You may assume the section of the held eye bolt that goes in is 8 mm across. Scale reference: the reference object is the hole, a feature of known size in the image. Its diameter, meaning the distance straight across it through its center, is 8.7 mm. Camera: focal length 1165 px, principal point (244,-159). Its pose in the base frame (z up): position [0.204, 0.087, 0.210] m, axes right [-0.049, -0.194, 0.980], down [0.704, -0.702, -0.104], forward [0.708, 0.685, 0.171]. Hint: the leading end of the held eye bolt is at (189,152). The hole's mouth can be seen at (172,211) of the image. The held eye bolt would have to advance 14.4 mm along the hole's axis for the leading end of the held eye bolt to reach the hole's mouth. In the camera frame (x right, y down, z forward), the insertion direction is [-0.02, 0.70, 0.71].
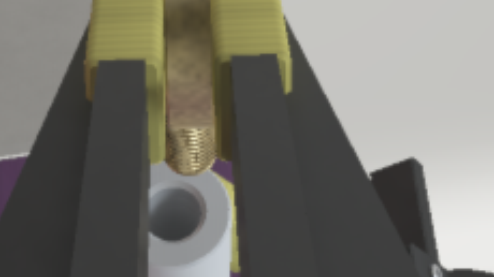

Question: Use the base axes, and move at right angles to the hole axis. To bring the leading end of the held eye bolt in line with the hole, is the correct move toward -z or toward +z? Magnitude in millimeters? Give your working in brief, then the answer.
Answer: Move to the right ≈ -2.8 mm, along [-0.03, -0.13, 0.99]
Move away from the viewer ≈ -1.6 mm, along [0.00, 0.99, 0.13]
z: -2.8 × 0.99 + -1.6 × 0.13 = -3.0 mm
Answer: -z, 3.0 mm
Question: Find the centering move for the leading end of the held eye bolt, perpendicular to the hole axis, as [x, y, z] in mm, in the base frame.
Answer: [0.1, -1.2, -3.0]
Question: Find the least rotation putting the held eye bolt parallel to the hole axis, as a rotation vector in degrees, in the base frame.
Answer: [0, 0, -2]
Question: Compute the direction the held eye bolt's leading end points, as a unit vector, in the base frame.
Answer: [1.00, 0.04, 0.03]
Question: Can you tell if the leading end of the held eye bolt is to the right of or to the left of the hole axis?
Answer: right
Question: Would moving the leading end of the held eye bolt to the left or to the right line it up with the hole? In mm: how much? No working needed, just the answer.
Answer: left, 2.8 mm
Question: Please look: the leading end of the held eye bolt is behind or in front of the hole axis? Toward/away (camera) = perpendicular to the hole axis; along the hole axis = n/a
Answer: behind
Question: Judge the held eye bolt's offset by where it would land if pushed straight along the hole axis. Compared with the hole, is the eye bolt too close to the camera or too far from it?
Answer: Too far
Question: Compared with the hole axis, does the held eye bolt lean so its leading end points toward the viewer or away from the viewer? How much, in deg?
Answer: away, 2 degrees
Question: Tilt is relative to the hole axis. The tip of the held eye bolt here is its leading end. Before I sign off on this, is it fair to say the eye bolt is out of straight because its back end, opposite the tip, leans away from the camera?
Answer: No
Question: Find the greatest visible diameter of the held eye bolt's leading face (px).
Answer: 54 px
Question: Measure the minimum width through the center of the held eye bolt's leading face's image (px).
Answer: 49 px
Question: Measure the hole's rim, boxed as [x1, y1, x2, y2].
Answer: [143, 185, 201, 238]
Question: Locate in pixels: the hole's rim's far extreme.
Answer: (171,184)
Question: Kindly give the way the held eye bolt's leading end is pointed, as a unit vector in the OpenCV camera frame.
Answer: [-0.02, 0.68, 0.74]
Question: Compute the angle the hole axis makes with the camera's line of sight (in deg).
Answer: 27 degrees
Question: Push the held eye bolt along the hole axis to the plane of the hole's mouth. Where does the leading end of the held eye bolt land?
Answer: (190,200)
